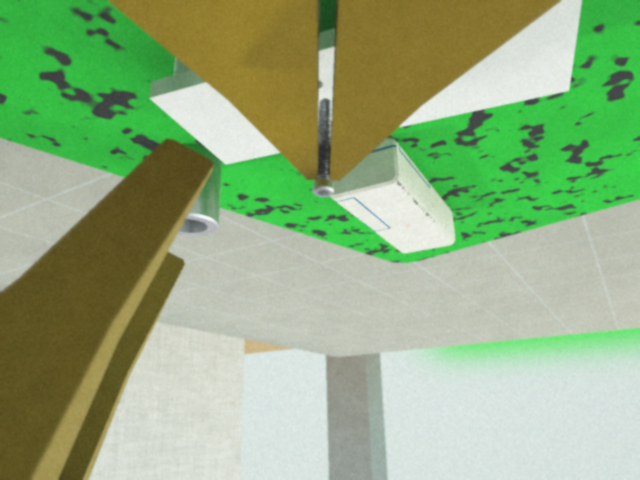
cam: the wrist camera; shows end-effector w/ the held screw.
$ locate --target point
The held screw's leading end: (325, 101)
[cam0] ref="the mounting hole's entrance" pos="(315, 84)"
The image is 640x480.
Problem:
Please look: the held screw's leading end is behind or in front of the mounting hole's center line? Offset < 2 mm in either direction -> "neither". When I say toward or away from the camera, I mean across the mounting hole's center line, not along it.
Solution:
In front

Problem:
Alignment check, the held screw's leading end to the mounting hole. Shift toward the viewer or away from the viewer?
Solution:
Away

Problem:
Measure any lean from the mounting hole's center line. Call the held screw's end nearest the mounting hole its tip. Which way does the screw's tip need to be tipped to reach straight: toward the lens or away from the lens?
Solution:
Toward the lens, by 3°.

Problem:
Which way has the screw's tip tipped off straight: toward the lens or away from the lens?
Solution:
Away from the lens, by 3°.

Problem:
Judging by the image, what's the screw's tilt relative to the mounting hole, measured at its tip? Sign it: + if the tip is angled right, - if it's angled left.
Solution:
3°
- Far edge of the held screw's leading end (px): (325, 105)
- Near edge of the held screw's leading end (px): (325, 97)
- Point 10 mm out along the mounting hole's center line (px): (316, 119)
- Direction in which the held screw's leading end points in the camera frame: [0.02, -0.92, 0.39]
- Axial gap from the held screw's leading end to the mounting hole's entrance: 6.7 mm
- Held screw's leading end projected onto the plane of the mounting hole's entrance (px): (324, 78)
